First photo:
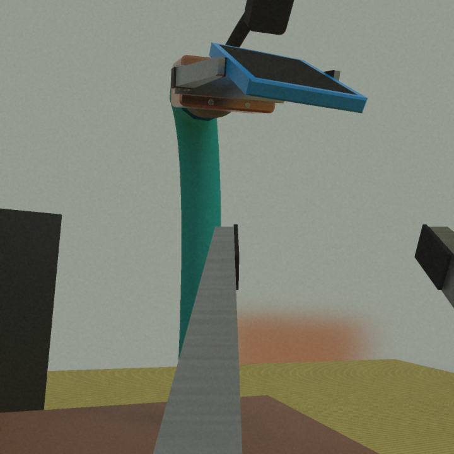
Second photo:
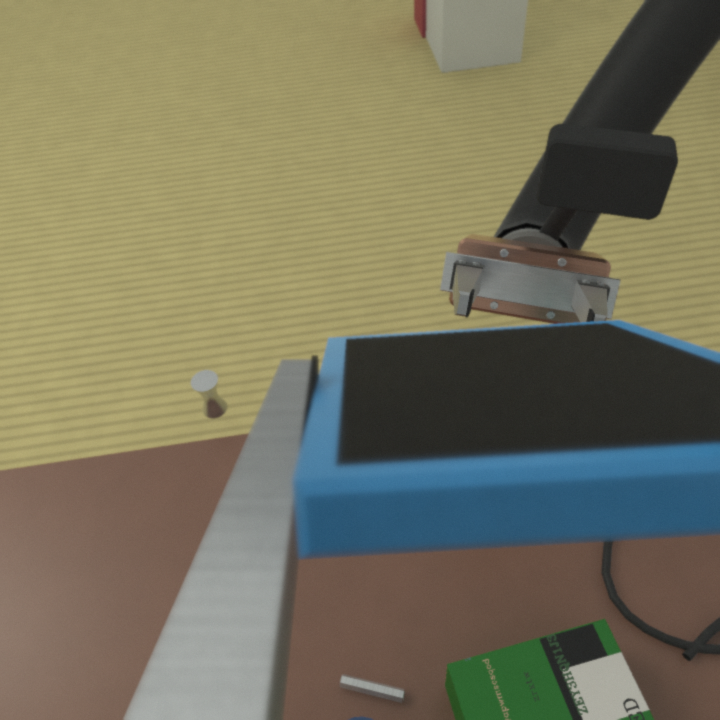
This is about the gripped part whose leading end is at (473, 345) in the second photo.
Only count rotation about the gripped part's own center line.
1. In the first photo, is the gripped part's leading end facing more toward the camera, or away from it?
Toward
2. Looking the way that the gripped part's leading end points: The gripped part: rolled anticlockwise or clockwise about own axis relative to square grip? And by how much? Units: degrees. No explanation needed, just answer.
Anticlockwise, 3°
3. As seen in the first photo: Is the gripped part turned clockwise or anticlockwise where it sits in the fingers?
Clockwise
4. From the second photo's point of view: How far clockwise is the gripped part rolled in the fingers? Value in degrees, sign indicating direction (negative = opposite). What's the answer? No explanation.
-3
